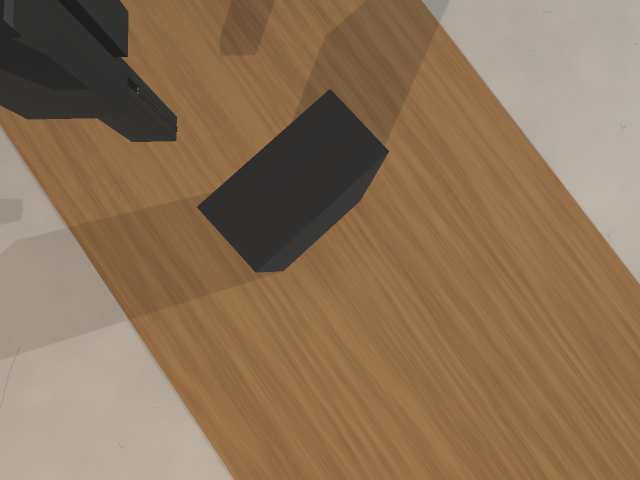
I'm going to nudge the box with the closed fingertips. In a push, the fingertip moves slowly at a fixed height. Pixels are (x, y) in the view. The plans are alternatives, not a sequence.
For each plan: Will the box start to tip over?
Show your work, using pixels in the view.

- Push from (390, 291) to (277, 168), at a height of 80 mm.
Center of mass: (300, 203)
The push is 80 mm up, and the edge of the base is 15 mm past the center of mass.
Tipping takes table friction over about 0.2, and most tables have more.
Answer: Yes.

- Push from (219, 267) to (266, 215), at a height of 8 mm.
Center of mass: (300, 203)
The push is 8 mm up, and the edge of the base is 31 mm past the center of mass.
Tipping takes table friction over about 3.9, and most tables have less.
Answer: No.
